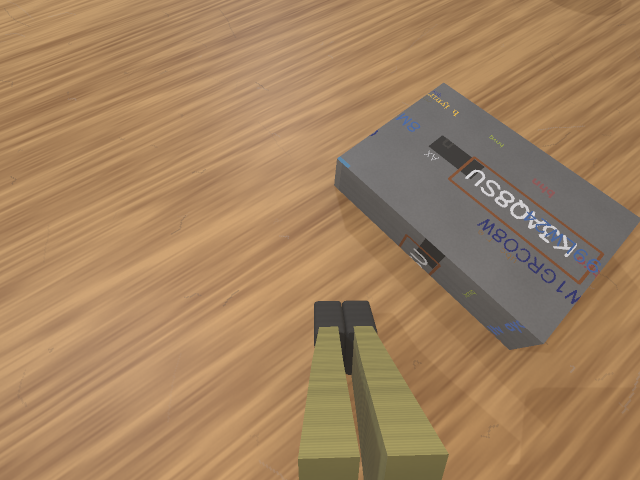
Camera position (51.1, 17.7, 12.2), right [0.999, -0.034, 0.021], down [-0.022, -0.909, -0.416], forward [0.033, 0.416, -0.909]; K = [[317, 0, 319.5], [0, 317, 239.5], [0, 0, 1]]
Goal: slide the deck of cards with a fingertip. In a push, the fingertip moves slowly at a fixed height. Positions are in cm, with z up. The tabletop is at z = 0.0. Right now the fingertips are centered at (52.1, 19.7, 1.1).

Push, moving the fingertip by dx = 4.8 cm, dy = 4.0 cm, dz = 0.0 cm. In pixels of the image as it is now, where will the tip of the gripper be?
(453, 217)

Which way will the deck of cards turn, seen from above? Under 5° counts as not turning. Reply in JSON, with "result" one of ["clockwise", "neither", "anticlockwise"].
{"result": "neither"}
